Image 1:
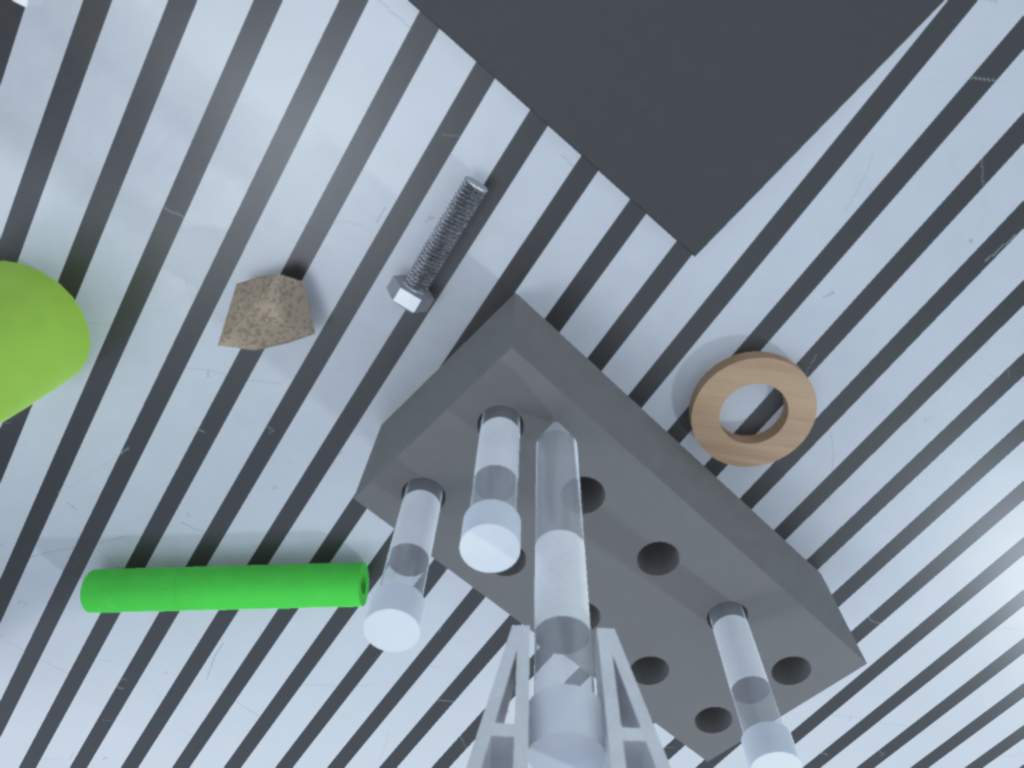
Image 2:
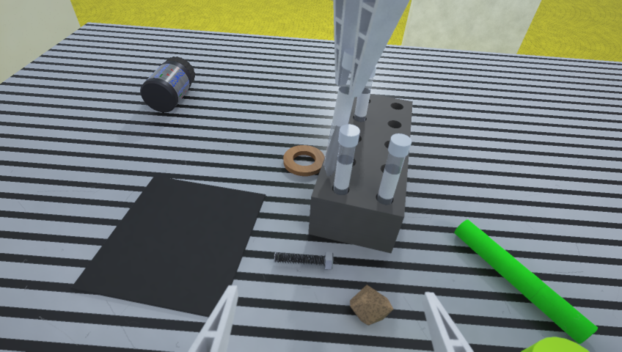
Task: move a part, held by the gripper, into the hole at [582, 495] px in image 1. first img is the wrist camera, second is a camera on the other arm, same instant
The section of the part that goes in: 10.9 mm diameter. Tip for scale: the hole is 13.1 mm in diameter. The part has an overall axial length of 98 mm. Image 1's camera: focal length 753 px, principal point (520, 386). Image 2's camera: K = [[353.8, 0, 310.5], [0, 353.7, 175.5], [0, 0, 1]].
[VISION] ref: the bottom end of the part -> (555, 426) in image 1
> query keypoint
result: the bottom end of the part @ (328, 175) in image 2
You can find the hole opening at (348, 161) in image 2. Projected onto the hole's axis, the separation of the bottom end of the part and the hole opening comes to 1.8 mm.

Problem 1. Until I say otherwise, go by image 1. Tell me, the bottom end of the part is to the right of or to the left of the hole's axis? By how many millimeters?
Left, 6.2 mm

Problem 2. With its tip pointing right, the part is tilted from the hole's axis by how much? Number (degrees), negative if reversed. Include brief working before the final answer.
Tip at (555, 426)
50 mm back along its center line: (559, 553)
If it were straight, that would be at (561, 538)
The difference has a component of 2.8 px left
At about 4.57 px/mm, that's 2.8 / 4.57 = 0.6 mm
Its tail end leans asin(0.6 / 50) = 1° that way, so its tip points right
So: 1

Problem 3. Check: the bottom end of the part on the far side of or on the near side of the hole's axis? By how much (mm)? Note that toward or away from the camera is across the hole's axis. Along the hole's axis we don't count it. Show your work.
Image 1: tip at (555, 426), hole at (582, 495)
Image 2: tip at (328, 175), hole at (348, 161)
Let g be the gap along the axis, d the offset away from image 1's camera, and s the offset to the right in image 1
s ≈ -6.2 mm
In image 1 it looks -19.6 mm out along the axis: 0.57 g + 0.82 d + 0.02 s = -19.6
In image 2 it looks -13.0 mm across the axis (right is positive): 0.7 d - 0.71 s = -13.0
Solving: g = 1.6 mm, d = -24.9 mm
So: Near side, 24.9 mm

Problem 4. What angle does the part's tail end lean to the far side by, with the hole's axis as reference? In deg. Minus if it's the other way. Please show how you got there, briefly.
If it were straight, the part would be seen about 29° from end-on
It's seen about 34° from end-on
Its tail end leans 34 - 29 = 5° to the far side, so its tip points to the near side
So: 5
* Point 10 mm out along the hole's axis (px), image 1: (584, 515)
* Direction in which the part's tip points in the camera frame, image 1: [0.02, -0.52, 0.85]
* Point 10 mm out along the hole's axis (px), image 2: (349, 151)
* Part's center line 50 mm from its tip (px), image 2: (340, 120)
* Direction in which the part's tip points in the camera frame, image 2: [-0.13, 0.75, 0.65]
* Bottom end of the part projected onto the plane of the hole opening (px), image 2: (328, 176)
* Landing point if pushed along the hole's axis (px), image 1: (555, 422)

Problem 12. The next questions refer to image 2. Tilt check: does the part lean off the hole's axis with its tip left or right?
Left

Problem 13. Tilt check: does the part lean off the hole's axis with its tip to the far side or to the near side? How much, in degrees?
Near side, 3°
